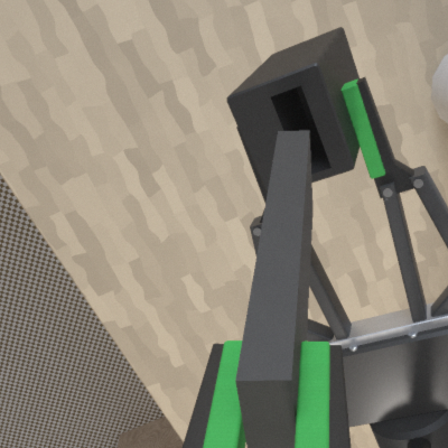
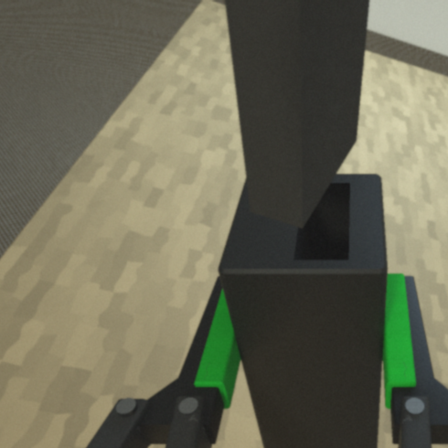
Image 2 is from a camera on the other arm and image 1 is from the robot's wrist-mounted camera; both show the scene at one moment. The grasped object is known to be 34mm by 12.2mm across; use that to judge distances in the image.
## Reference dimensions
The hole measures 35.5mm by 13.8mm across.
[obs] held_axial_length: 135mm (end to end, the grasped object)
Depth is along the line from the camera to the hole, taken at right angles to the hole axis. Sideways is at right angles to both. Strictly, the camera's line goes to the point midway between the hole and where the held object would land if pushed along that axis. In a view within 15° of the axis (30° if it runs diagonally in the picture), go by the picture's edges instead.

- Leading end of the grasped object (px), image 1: (296, 172)
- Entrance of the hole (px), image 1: (301, 133)
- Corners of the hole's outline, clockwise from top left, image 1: (270, 97), (301, 85), (331, 167), (302, 177)
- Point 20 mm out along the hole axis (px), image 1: (293, 148)
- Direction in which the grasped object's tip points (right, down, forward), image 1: [0.01, -0.66, 0.75]
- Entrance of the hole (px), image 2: (324, 217)
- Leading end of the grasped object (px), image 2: (307, 173)
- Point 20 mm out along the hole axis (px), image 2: (321, 151)
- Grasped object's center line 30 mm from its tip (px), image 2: (308, 46)
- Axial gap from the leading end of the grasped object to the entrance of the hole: 19.5 mm
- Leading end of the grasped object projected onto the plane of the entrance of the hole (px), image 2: (312, 238)
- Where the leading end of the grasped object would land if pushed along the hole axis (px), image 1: (304, 156)

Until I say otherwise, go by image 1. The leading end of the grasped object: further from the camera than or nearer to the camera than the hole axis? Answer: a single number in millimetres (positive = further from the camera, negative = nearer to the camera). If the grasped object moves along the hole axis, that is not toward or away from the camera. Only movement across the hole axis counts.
+8.1

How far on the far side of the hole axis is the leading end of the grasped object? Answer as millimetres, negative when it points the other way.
+8.1

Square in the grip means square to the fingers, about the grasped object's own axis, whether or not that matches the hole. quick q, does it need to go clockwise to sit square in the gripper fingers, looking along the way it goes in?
yes

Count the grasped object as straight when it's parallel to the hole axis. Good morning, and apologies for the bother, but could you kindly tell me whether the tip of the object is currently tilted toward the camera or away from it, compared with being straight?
Toward

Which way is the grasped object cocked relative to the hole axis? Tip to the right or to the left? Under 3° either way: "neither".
Left

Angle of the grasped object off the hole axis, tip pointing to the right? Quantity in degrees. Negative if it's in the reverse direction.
-9

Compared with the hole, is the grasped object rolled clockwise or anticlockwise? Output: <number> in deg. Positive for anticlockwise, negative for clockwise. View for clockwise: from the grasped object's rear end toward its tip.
-19

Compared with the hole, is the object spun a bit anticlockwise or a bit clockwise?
clockwise

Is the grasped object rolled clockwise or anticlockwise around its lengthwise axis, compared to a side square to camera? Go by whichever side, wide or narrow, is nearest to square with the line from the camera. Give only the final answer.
Anticlockwise

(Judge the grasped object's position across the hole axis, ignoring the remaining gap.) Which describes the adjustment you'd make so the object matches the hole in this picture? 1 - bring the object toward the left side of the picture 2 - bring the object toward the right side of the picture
1

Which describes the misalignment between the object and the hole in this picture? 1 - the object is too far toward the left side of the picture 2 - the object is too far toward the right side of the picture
2

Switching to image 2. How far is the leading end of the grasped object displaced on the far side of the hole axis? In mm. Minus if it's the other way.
-9.0
